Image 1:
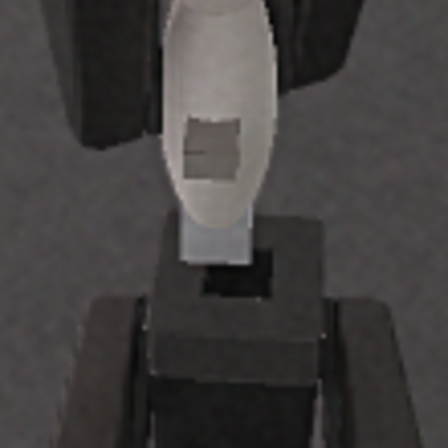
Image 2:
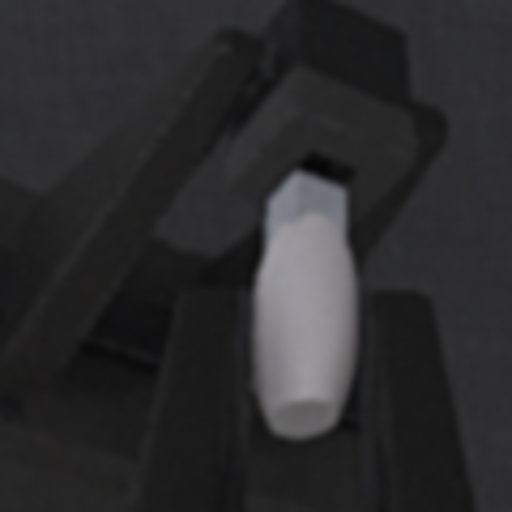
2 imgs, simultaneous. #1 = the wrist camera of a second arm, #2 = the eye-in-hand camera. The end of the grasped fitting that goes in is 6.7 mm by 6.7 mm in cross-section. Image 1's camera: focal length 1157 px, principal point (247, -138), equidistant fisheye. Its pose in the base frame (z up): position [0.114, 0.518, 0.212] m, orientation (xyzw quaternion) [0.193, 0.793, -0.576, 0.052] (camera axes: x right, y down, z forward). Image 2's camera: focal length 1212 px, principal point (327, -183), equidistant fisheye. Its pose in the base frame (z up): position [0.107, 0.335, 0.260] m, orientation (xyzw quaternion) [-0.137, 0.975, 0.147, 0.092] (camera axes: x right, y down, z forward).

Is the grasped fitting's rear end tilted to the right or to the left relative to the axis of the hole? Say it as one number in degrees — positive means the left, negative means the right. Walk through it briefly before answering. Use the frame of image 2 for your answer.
Leading end at (306, 195)
30 mm back along its center line: (303, 407)
If it were straight, that would be at (303, 407)
The difference has a component of 0.0 px to the right
At about 9.68 px/mm, that's 0.0 / 9.68 = 0.0 mm
Its rear end leans asin(0.0 / 30) = 0° that way
So: 0

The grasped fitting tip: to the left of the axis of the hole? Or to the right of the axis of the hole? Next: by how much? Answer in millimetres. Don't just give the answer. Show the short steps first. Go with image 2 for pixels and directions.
Leading end at (306, 195), hole at (320, 177)
Gap along the axis ≈ 4.2 mm
Pushed straight in, it lands at (306, 169)
Its miss has a component of 14.1 px to the left
Scale that way ≈ 8.13 px/mm
Offset = 14.1 / 8.13 = 1.7 mm
So: 1.7 mm left

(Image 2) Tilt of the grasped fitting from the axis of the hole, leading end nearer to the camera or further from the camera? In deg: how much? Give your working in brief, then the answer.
If it were straight, the grasped fitting would be seen about 49° from end-on
It's seen about 49° from end-on
Its rear end leans 49 - 49 = 0°
So: 0°

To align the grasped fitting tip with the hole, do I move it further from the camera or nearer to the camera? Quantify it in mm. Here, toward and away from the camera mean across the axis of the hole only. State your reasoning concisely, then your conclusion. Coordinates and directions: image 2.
Image 2: leading end at (306, 195), hole at (320, 177)
Image 1: leading end at (217, 240), hole at (238, 270)
Let g be the gap along the axis, d the offset away from image 2's camera, and s the offset to the right in image 2
s ≈ -1.7 mm
In image 2 it looks 2.2 mm out along the axis: 0.75 g + 0.67 d + 0.01 s = 2.2
In image 1 it looks 3.1 mm out along the axis: 0.67 g - 0.66 d + 0.35 s = 3.1
Solving: g = 4.2 mm, d = -1.4 mm
So: 1.4 mm further

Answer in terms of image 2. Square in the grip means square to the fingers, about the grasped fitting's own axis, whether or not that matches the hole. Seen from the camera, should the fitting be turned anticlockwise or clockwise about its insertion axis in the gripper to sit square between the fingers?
Anticlockwise
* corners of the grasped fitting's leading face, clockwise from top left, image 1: (187, 215), (252, 218), (249, 265), (182, 262)
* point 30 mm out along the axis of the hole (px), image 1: (242, 43)
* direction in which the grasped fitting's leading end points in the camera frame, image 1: [-0.02, 0.88, 0.47]
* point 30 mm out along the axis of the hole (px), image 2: (320, 381)
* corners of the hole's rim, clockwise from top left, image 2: (311, 151), (359, 171), (329, 201), (282, 182)
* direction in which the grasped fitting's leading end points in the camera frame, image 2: [0.00, -0.52, 0.85]
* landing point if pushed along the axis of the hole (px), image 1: (217, 267)

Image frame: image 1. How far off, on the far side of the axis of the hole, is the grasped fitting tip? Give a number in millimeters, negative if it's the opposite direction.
0.5

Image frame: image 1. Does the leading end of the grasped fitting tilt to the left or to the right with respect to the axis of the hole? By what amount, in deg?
0°
